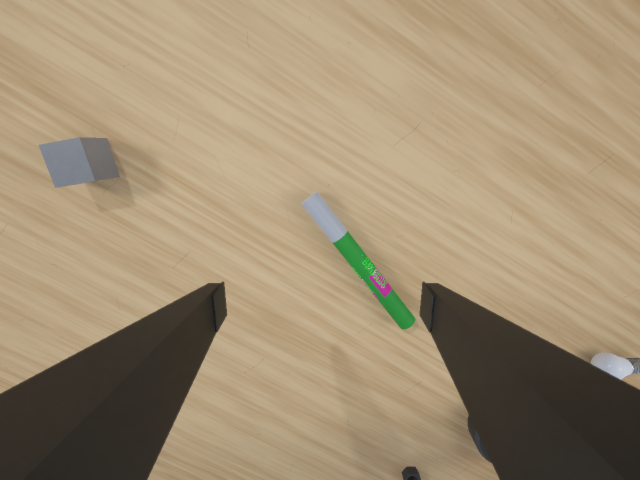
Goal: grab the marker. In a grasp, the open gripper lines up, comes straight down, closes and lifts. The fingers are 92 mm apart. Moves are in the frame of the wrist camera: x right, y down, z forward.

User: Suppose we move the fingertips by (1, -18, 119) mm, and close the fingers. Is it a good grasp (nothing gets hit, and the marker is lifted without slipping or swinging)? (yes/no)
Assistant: yes

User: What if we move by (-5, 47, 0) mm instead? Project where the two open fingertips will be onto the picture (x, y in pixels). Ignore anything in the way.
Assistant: (216, 398) and (411, 398)

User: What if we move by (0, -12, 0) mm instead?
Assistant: (225, 273) and (420, 274)
